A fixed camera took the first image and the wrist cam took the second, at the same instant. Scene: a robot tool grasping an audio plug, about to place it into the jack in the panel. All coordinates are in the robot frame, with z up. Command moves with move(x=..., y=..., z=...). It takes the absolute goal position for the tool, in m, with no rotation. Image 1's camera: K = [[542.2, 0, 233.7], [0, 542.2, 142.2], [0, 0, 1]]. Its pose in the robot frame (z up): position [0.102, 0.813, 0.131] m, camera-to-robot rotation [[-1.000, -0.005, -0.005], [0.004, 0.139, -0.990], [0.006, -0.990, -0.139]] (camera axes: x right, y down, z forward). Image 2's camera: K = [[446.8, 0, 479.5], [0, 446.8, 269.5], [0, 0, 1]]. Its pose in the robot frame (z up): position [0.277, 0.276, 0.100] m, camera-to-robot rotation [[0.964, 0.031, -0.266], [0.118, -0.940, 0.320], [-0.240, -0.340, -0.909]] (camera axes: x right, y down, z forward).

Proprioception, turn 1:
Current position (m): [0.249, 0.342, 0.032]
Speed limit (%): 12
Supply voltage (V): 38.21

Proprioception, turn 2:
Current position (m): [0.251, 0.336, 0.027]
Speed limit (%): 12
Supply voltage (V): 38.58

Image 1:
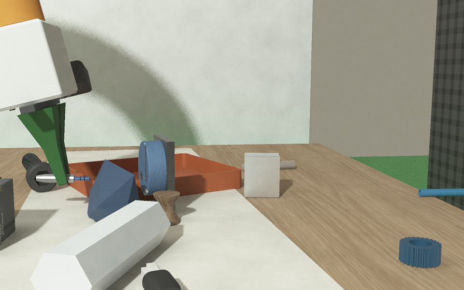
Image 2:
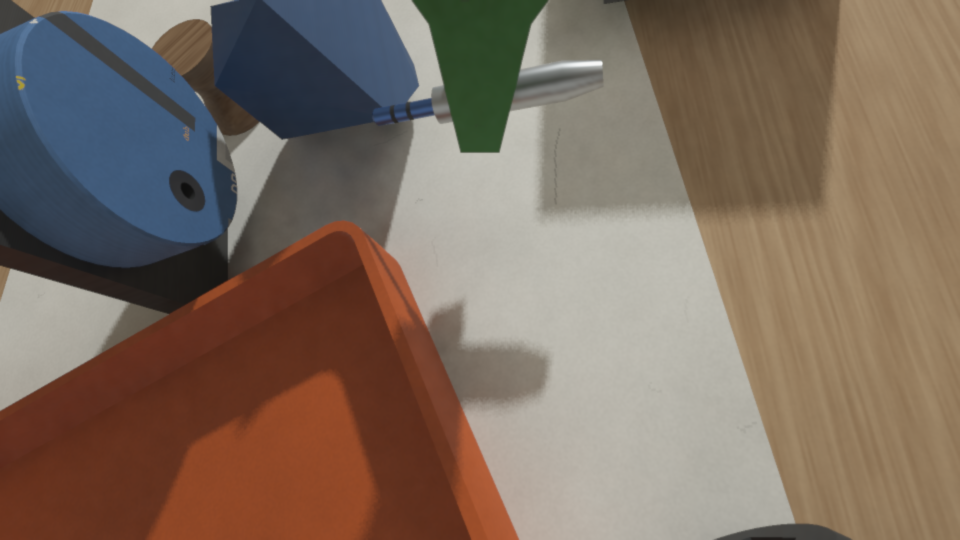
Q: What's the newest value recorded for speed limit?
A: 12%
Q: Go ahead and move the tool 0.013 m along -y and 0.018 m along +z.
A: move(x=0.251, y=0.323, z=0.045)
